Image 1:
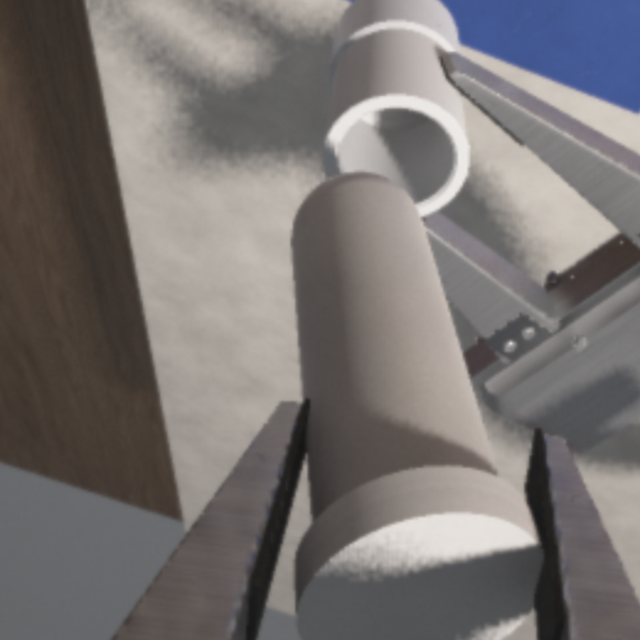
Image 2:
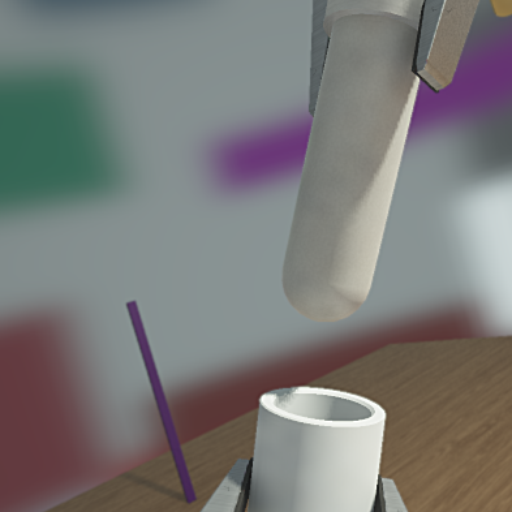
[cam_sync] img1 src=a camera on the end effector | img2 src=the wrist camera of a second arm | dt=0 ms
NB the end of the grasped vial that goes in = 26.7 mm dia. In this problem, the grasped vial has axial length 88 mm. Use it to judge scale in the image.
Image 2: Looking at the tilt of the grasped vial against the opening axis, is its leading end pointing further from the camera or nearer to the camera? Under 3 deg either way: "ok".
further
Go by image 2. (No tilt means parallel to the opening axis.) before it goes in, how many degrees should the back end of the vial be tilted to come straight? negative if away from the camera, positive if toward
-7°
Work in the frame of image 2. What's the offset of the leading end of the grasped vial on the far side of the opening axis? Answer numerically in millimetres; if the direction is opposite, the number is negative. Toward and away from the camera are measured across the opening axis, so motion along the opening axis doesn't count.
+9.3
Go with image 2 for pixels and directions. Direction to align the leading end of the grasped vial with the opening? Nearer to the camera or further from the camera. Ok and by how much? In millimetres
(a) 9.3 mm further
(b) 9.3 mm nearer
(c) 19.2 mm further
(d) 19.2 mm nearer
b
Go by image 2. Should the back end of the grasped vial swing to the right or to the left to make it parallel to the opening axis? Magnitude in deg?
left, 6 deg
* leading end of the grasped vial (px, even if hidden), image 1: (351, 200)
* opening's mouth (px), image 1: (396, 160)
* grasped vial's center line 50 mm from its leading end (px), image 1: (383, 374)
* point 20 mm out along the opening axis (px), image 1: (396, 208)
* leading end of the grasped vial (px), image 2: (316, 319)
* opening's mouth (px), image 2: (322, 403)
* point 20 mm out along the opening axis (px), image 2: (330, 333)
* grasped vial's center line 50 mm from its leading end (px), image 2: (354, 152)
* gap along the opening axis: 22.7 mm
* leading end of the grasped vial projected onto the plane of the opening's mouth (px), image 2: (308, 393)
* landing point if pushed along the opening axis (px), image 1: (355, 146)
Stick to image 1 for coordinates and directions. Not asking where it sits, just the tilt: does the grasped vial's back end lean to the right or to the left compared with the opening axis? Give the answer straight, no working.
right
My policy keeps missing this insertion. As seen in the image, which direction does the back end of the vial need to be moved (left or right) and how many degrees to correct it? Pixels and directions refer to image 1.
Left, 9 degrees
